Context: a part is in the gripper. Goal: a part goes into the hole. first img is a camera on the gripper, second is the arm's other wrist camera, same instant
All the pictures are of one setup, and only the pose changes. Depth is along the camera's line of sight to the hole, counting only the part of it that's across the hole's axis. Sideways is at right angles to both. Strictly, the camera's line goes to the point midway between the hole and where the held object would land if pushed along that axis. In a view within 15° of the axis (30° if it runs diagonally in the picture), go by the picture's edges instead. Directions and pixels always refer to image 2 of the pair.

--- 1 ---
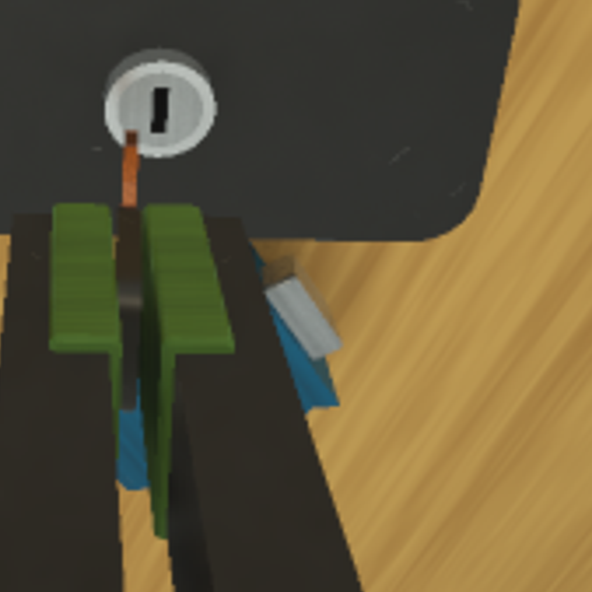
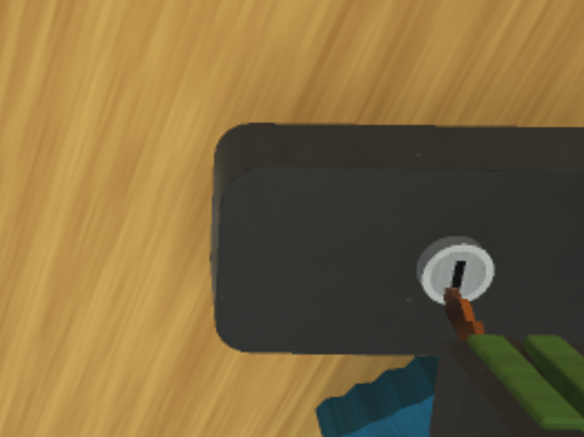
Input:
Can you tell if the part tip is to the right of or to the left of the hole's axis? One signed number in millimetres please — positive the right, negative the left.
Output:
-4

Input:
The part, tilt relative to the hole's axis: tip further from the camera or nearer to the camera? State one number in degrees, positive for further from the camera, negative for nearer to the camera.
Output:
4

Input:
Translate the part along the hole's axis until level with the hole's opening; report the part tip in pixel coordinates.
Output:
(437, 275)

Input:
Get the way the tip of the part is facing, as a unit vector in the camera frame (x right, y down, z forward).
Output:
[0.09, -0.37, 0.93]

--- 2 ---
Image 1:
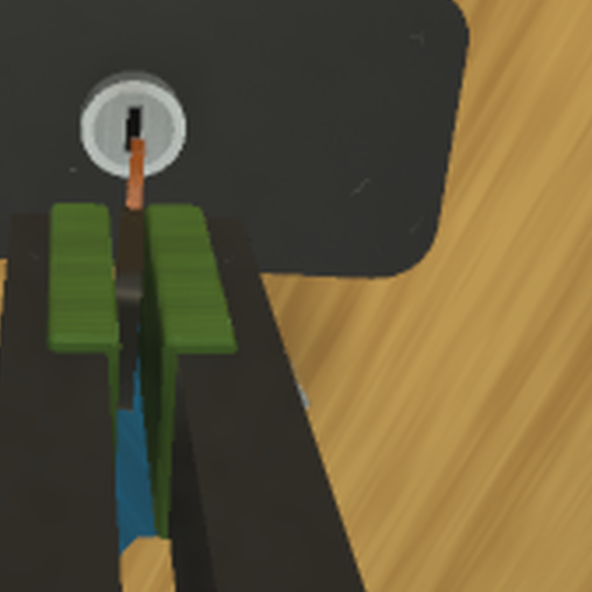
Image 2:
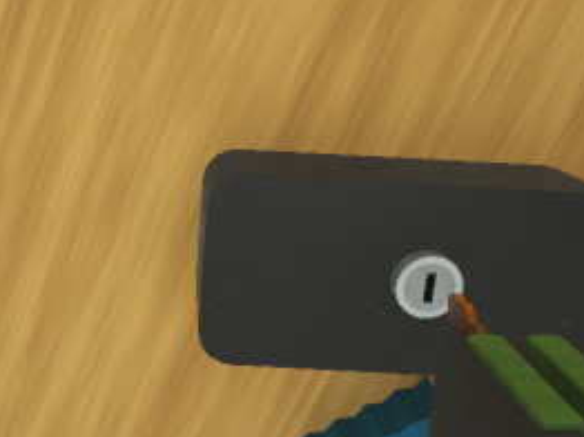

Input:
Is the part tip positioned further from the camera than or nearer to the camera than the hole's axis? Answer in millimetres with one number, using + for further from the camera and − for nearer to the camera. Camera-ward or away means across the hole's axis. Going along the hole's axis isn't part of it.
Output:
-3

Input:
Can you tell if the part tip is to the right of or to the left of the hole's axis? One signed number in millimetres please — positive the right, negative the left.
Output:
3

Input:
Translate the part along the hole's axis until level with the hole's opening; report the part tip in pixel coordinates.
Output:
(429, 272)

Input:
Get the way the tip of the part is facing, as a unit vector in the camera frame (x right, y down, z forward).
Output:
[0.12, -0.33, 0.94]

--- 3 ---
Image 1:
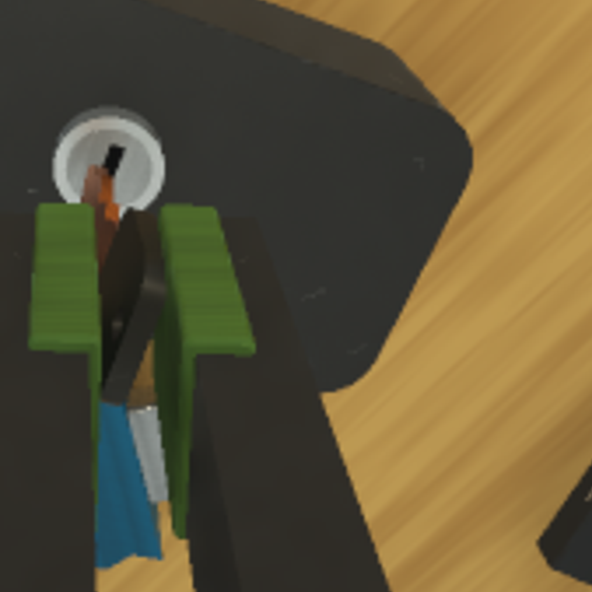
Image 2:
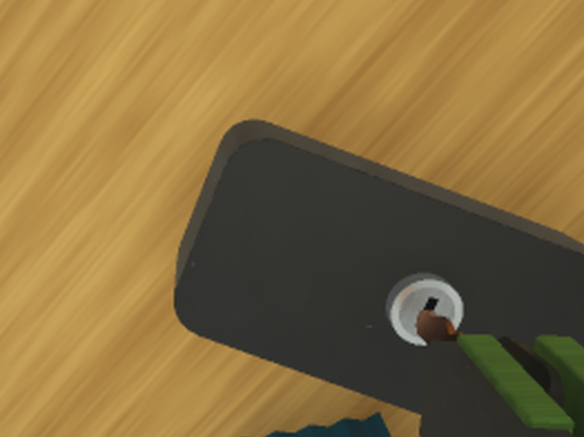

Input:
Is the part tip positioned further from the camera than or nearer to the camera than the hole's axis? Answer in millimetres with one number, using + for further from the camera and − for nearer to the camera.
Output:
-2

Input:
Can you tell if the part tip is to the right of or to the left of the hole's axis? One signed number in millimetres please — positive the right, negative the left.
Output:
-1

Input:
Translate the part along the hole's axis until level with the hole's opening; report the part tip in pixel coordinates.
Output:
(417, 309)

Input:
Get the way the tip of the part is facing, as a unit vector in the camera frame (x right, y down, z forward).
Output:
[-0.05, -0.20, 0.98]
